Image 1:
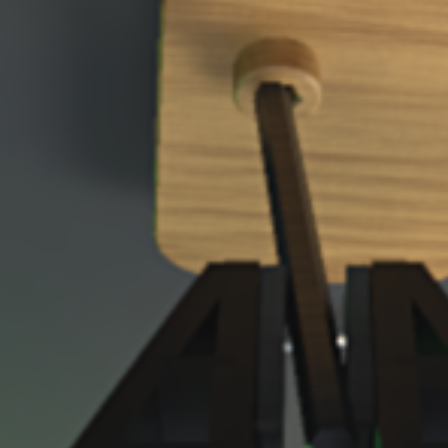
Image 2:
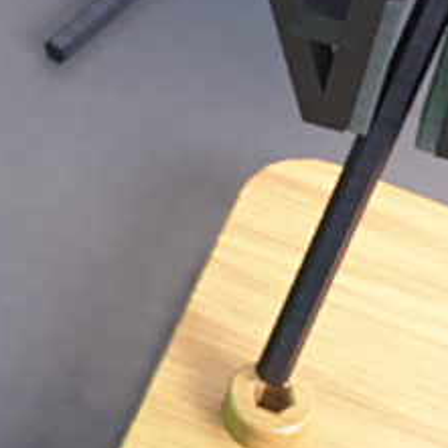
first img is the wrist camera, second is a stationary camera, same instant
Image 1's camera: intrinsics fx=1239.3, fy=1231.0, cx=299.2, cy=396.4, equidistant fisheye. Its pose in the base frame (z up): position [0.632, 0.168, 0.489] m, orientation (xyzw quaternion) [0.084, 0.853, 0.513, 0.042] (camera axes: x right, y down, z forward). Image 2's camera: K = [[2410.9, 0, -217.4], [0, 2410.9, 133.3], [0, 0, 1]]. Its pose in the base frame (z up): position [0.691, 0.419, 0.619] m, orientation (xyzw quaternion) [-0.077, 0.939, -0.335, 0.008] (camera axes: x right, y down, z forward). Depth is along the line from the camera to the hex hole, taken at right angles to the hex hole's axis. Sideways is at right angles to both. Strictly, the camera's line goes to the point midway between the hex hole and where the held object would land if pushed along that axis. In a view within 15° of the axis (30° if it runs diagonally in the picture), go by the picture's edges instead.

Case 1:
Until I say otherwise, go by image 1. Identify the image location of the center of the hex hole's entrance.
[277, 98]
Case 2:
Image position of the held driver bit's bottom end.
[270, 94]
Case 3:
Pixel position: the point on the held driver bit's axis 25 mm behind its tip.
[293, 221]
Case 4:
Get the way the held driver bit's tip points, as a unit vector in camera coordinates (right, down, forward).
[-0.10, -0.66, 0.74]
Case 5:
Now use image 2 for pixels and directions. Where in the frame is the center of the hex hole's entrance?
[272, 394]
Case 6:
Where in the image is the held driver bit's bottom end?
[270, 377]
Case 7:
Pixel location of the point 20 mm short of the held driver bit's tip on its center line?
[334, 233]
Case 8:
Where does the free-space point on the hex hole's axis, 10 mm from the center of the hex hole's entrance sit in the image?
[290, 342]
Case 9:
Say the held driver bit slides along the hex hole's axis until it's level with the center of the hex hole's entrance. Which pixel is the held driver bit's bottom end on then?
[269, 381]
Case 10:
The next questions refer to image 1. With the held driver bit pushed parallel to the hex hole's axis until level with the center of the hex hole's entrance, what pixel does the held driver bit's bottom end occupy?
[270, 89]
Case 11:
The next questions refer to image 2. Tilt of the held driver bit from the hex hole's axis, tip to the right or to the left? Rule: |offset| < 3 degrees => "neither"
Left
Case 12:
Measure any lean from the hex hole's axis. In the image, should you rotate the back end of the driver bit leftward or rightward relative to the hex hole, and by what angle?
Leftward, 4°
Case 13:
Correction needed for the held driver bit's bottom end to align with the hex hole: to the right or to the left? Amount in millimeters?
Right, 0.8 mm
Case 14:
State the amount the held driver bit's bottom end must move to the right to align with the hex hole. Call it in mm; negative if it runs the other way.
0.8
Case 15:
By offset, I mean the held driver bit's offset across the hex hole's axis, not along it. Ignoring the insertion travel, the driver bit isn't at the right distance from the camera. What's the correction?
Bring it closer to the camera.
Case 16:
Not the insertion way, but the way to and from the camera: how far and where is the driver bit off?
1.5 mm too far from the camera
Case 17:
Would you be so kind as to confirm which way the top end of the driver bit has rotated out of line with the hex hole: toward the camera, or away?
Away
